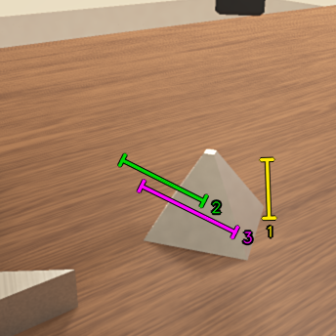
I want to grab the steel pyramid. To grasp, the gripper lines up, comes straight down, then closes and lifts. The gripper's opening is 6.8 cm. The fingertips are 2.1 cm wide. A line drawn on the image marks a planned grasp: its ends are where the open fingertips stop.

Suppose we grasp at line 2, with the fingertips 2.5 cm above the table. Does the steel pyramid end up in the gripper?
No.
